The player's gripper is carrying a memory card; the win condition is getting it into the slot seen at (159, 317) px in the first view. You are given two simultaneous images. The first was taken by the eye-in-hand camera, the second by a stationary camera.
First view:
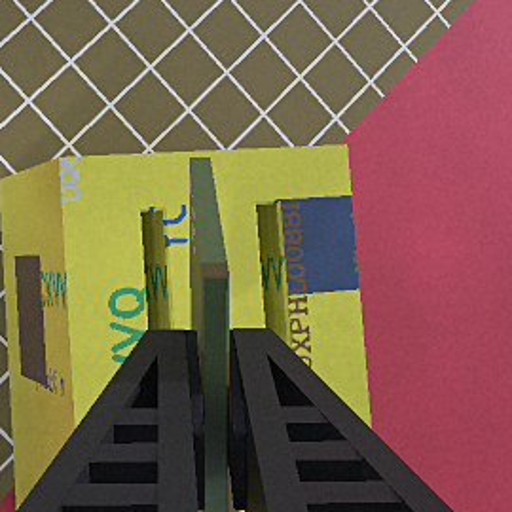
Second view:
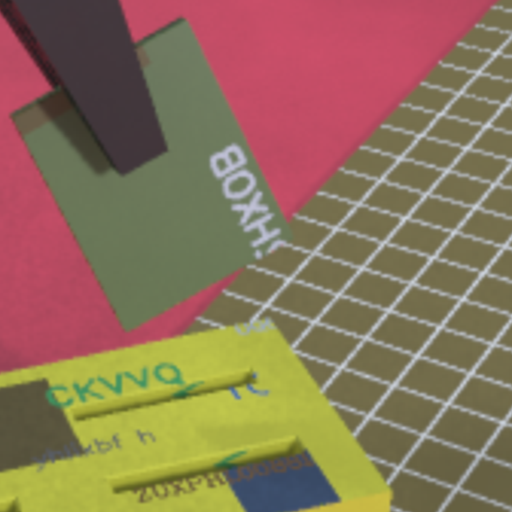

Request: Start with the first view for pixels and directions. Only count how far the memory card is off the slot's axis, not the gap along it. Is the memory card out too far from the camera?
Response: No
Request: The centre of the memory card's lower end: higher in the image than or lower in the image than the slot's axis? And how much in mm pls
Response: 5.7 mm higher
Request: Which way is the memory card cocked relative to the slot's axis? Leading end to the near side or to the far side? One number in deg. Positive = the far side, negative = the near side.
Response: 16
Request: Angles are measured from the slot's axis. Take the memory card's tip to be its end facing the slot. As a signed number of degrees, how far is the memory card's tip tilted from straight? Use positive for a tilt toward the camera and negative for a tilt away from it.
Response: -16°
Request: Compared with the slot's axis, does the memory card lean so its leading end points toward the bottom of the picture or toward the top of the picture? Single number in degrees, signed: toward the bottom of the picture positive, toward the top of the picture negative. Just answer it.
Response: -23
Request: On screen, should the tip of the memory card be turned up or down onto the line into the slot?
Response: down
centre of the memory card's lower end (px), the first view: (200, 267)
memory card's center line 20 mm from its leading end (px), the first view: (208, 352)
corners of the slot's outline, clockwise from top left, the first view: (141, 211), (163, 210), (178, 424), (155, 427)
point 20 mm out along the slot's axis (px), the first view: (221, 325)
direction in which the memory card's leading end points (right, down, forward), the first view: [0.00, -0.25, 0.97]
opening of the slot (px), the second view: (163, 394)
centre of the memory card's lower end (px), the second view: (208, 284)
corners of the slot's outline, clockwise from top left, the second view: (69, 406), (249, 368), (257, 381), (76, 419)
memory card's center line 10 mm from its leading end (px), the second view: (174, 217)
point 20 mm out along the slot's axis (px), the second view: (165, 268)
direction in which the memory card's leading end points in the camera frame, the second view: [0.48, 0.82, 0.30]
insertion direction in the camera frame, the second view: [0.09, 0.82, 0.57]
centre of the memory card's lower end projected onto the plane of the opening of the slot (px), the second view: (205, 383)
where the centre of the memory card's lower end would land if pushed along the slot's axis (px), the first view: (153, 267)
